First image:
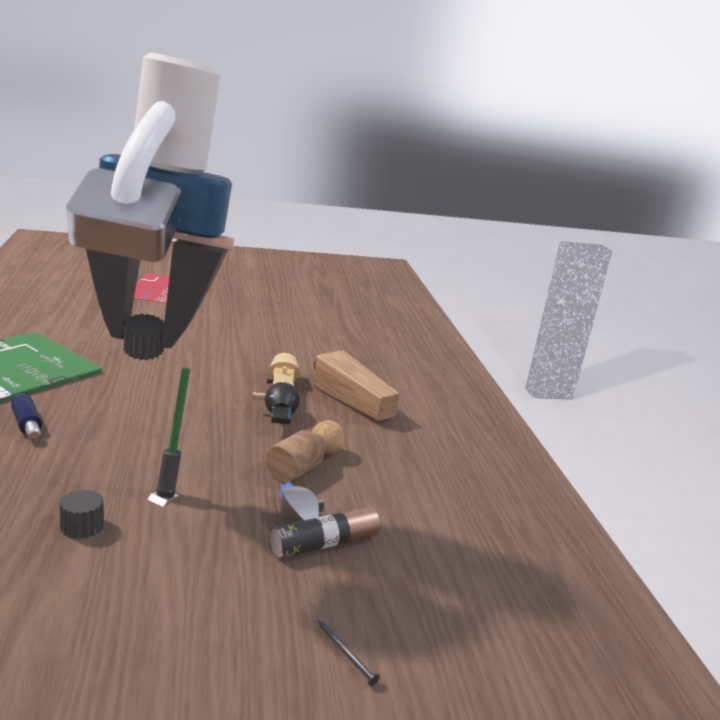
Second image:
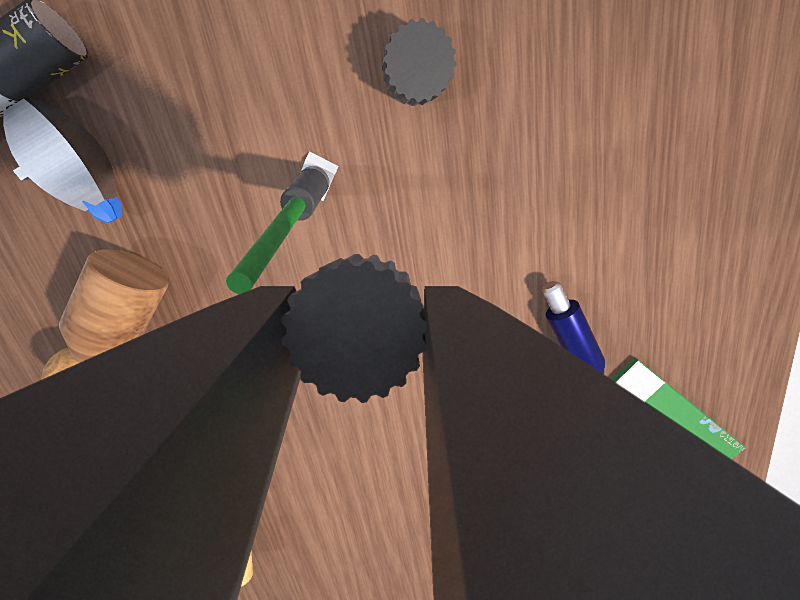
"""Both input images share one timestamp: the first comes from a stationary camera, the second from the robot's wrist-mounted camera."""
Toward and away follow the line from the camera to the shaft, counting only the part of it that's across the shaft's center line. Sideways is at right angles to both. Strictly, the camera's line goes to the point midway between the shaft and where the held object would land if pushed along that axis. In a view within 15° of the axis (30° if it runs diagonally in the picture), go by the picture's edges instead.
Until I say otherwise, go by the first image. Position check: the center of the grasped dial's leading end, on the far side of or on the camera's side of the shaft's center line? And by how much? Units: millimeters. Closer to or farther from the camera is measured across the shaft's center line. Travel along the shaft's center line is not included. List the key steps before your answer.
The first image: leading end at (143, 348), shaft at (186, 368)
The second image: leading end at (364, 312), shaft at (239, 283)
Let g be the gap along the axis, d the offset away from the first image's camera, and s the offset to the right in the first image
s ≈ -26.5 mm
In the first image it looks 8.2 mm out along the axis: 0.96 g + 0.28 d + 0.01 s = 8.2
In the second image it looks 22.8 mm across the axis (right is positive): 0.77 d - 0.64 s = 22.8
Solving: g = 6.6 mm, d = 7.6 mm
Answer: 7.6 mm to the far side

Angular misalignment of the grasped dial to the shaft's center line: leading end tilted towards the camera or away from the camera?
away
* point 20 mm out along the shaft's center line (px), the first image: (191, 337)
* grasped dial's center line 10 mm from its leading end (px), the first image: (144, 335)
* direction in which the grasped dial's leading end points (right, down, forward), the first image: [-0.19, 0.80, 0.57]
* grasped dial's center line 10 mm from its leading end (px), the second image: (359, 323)
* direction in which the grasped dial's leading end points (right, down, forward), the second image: [-0.02, -0.17, 0.99]
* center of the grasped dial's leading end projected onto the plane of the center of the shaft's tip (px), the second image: (366, 296)
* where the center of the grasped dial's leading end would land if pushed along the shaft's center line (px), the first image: (142, 358)
